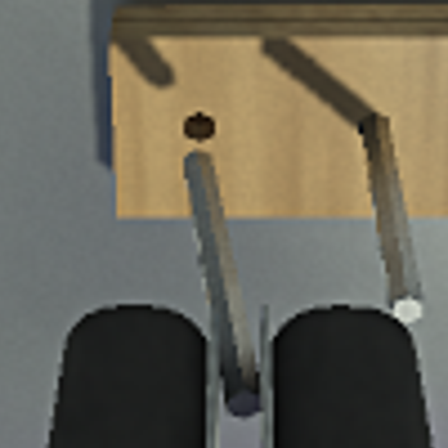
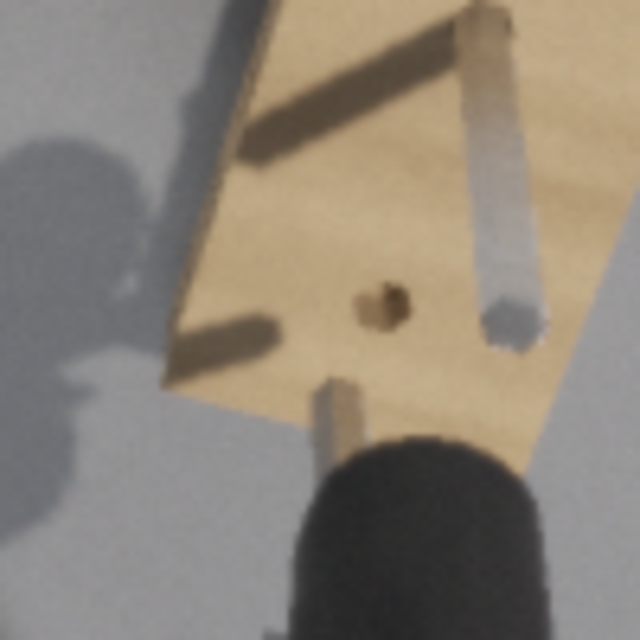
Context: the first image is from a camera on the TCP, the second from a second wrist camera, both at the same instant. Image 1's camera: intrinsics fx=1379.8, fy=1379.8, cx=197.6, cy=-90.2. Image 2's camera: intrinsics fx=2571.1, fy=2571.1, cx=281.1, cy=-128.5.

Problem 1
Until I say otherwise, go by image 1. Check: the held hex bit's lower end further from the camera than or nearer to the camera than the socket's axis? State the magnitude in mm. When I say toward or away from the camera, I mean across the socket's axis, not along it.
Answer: 3 mm nearer
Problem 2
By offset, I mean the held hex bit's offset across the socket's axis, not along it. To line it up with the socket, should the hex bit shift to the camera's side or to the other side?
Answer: the other side
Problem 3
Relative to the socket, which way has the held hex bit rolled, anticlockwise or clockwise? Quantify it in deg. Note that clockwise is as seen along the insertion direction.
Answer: Hard to tell from this view: probably between 13 deg clockwise and 18 deg anticlockwise. A closer look or another angle would help.
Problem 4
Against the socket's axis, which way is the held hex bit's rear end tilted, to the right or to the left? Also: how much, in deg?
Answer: 8 deg right
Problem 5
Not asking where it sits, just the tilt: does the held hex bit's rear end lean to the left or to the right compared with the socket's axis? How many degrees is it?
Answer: 8 deg right
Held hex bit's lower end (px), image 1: (197, 161)
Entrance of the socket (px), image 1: (199, 127)
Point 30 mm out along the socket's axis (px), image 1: (192, 296)
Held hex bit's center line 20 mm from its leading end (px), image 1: (220, 280)
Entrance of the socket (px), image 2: (382, 306)
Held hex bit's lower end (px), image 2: (337, 400)
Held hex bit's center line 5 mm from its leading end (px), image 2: (341, 442)
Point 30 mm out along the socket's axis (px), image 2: (389, 625)
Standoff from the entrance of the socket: 11 mm
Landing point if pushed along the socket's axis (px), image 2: (338, 294)
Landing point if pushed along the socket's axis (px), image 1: (199, 106)
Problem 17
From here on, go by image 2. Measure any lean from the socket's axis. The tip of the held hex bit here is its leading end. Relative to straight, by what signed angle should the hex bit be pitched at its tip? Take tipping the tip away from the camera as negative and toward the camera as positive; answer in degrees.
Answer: +7°
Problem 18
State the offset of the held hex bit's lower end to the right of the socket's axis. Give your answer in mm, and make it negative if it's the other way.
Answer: -3
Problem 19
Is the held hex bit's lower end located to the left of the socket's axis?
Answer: Yes
